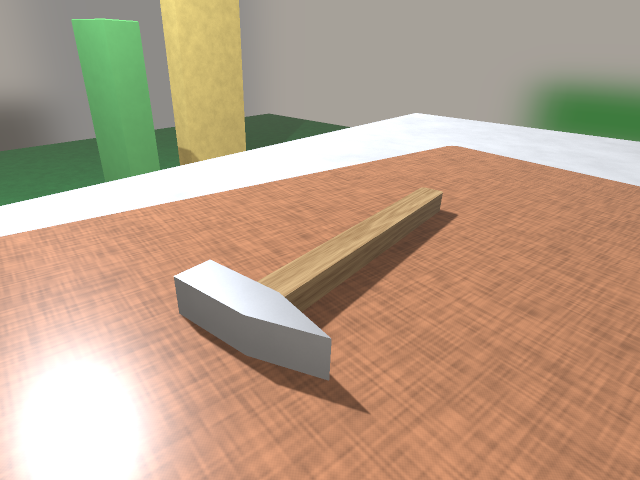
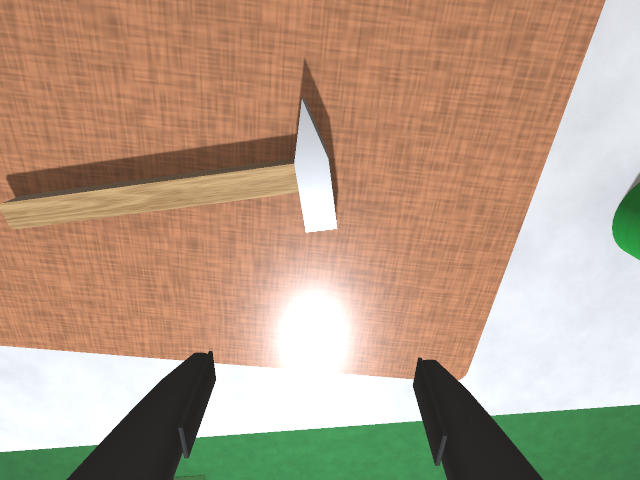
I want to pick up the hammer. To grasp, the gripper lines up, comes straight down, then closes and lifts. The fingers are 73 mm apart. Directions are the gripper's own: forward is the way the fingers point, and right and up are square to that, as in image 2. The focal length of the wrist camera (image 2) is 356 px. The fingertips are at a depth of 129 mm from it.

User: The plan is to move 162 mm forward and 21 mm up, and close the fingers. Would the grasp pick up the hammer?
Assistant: No
